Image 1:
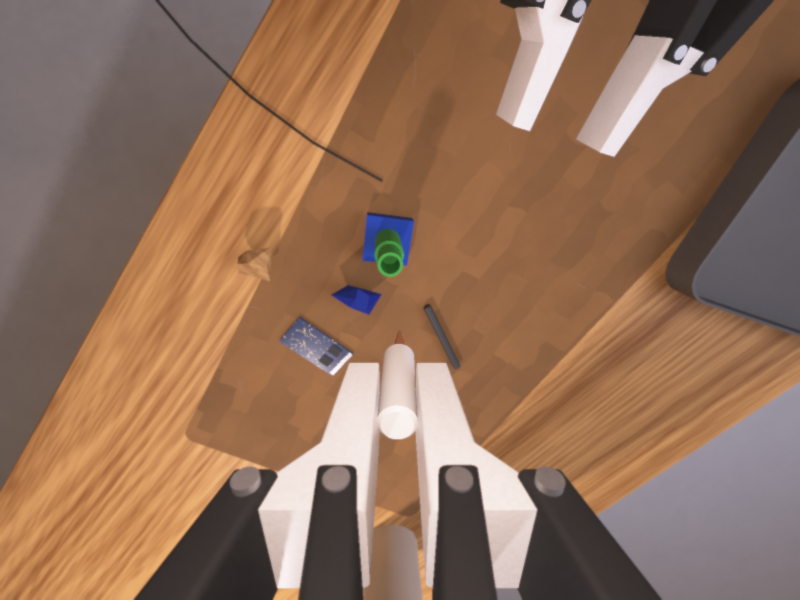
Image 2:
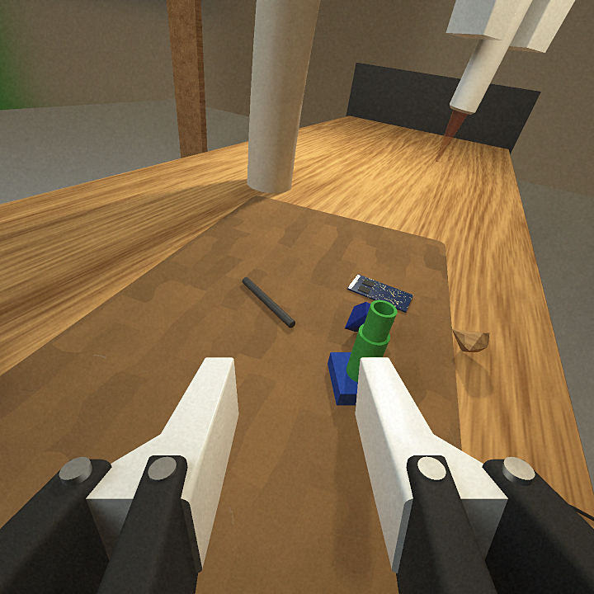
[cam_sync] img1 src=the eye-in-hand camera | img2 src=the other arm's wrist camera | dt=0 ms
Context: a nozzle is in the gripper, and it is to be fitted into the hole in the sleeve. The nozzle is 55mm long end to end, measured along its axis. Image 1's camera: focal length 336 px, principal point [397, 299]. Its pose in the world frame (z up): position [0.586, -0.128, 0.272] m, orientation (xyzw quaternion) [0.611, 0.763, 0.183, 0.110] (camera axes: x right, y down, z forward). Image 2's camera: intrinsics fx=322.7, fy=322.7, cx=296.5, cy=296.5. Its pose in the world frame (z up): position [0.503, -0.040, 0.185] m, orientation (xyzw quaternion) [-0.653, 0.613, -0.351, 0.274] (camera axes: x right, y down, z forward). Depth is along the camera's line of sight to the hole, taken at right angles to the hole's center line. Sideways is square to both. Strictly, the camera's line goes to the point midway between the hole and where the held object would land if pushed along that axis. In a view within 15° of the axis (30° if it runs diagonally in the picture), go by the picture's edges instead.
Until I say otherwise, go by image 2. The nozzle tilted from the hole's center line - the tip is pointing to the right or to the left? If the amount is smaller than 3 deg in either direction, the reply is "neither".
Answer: left

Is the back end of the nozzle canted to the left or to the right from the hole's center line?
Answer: right

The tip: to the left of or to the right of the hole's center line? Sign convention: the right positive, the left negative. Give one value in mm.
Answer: -0.7

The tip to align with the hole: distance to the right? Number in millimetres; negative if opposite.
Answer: 0.7

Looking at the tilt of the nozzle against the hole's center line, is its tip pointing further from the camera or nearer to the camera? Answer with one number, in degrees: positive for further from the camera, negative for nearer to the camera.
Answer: 1
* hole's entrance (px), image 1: [390, 264]
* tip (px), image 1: [399, 331]
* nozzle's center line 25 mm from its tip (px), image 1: [398, 363]
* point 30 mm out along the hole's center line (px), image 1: [392, 282]
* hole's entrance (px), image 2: [383, 308]
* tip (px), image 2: [436, 161]
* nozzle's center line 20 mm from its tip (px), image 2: [461, 110]
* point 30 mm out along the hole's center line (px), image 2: [399, 265]
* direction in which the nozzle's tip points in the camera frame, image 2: [-0.21, 0.74, 0.64]
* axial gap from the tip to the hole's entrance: 83.6 mm
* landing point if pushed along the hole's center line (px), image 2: [382, 308]
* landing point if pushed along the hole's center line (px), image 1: [391, 265]

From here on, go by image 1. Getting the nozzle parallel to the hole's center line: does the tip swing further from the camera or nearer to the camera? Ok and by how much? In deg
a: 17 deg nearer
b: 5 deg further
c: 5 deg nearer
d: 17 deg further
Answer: c
